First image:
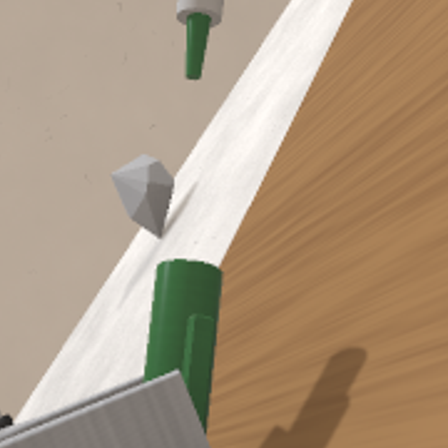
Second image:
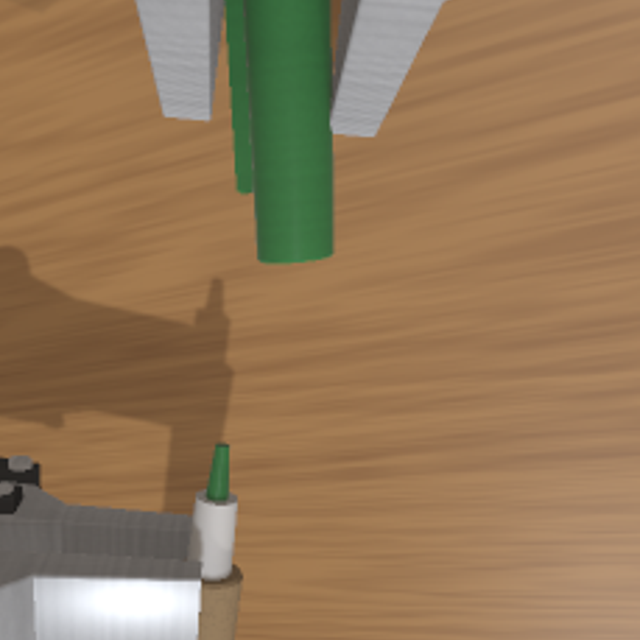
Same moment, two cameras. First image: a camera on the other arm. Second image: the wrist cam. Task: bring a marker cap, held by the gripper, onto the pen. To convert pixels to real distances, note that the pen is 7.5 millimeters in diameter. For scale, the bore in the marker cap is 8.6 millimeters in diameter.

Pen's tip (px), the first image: (193, 77)
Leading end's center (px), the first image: (190, 268)
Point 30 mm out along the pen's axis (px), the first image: (173, 278)
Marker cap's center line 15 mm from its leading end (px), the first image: (179, 360)
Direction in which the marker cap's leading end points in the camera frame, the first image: [0.11, -0.98, 0.13]
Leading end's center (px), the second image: (295, 258)
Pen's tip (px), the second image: (222, 445)
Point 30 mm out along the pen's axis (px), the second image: (245, 236)
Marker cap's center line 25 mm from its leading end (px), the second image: (288, 49)
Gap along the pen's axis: 27.6 mm
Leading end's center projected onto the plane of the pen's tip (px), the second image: (269, 444)
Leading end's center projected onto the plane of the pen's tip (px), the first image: (207, 95)
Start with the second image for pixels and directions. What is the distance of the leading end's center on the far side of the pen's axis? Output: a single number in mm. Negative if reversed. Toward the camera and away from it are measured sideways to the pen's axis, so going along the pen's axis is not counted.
2.9
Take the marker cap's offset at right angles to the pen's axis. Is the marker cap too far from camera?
Yes
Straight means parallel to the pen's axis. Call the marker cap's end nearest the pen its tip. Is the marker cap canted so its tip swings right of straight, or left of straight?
Right
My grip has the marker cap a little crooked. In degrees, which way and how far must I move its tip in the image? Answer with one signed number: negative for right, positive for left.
11°
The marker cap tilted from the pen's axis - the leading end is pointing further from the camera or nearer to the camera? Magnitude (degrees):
Further, 1 deg
